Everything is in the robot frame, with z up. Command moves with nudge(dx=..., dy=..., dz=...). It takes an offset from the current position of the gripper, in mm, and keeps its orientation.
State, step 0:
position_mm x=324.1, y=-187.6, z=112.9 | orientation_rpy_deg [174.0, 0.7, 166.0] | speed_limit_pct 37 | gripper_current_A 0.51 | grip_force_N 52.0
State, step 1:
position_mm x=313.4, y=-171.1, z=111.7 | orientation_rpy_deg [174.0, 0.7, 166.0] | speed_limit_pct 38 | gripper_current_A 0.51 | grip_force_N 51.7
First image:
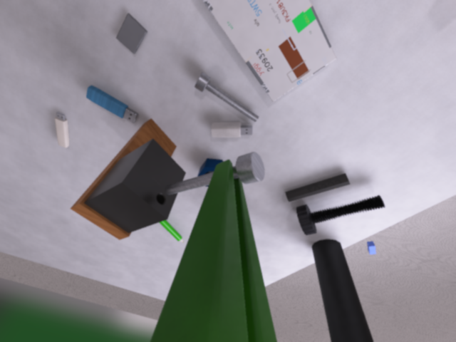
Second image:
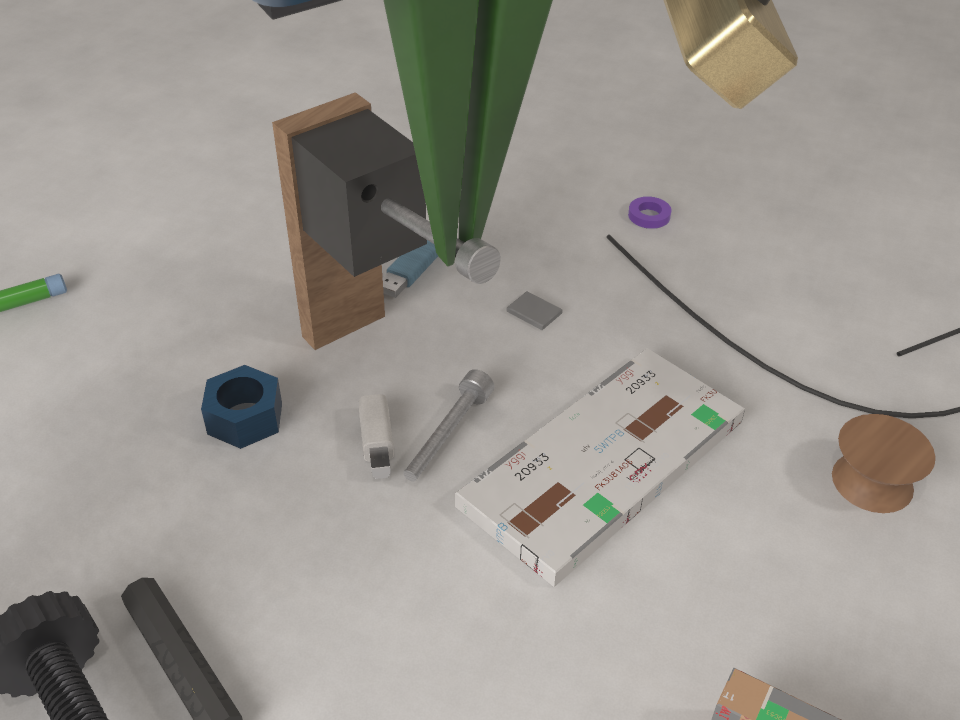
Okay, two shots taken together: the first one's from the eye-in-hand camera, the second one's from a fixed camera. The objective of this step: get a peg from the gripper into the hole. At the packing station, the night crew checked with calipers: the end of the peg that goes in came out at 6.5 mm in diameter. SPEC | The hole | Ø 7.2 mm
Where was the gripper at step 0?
x=324.1, y=-187.6, z=112.9

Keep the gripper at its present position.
nudge(dx=0.0, dy=0.0, dz=0.0)
